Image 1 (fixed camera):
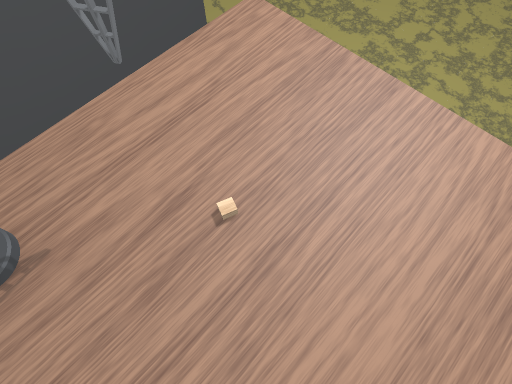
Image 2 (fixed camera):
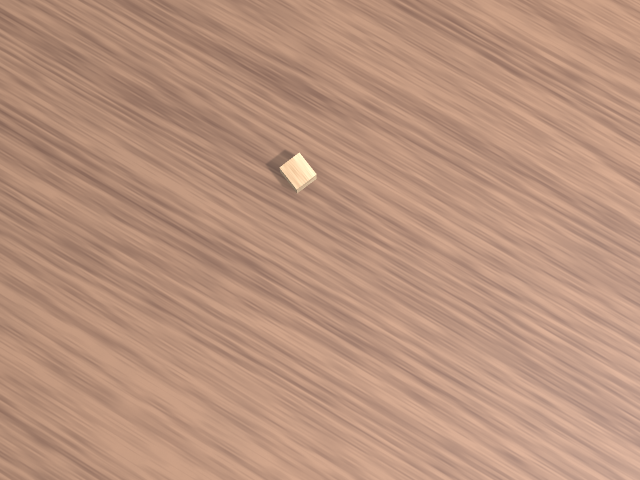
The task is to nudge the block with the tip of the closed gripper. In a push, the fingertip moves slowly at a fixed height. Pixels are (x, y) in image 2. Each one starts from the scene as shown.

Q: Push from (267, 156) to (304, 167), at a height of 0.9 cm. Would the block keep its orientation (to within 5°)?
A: No.

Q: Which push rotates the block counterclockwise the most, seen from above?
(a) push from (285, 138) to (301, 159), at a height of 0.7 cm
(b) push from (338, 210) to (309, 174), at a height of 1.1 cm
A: (b)

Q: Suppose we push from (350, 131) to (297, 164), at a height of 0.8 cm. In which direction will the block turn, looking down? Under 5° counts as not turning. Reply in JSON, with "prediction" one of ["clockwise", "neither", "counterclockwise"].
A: {"prediction": "counterclockwise"}

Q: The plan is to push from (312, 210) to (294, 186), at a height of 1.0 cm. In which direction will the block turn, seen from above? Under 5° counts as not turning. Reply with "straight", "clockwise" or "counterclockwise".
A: clockwise

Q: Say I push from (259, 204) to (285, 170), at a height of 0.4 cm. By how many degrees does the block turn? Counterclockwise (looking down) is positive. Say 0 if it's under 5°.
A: -29

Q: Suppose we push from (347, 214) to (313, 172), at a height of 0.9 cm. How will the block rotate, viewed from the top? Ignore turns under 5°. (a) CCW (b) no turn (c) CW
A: a

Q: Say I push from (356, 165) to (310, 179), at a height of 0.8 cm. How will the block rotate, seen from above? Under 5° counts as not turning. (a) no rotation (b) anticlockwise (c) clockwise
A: c
